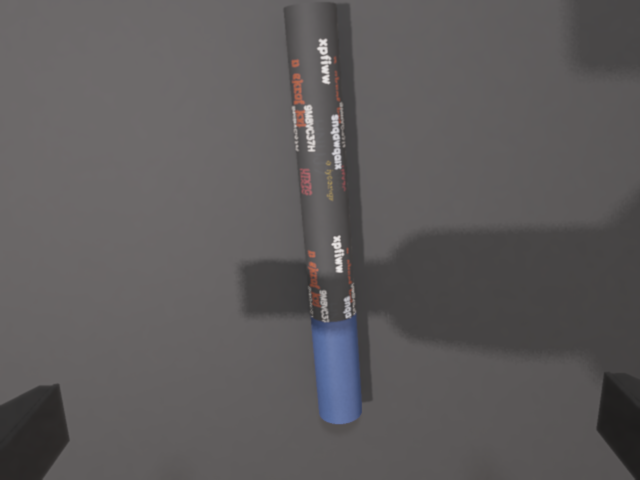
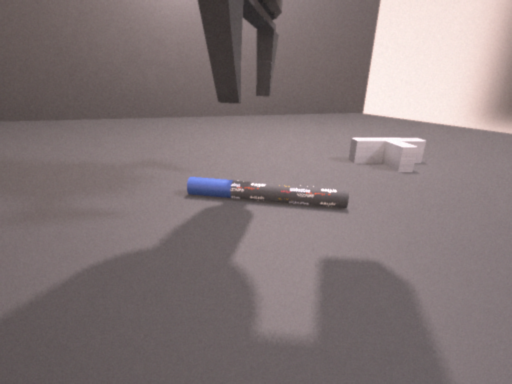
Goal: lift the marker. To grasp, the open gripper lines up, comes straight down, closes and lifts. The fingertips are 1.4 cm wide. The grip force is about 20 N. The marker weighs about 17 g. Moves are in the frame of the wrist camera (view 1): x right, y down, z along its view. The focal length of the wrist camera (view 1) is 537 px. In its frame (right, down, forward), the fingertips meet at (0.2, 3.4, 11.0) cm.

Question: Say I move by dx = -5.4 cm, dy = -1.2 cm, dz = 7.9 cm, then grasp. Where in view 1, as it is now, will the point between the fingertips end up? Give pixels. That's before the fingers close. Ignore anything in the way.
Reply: (173, 303)

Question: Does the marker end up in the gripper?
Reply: No.
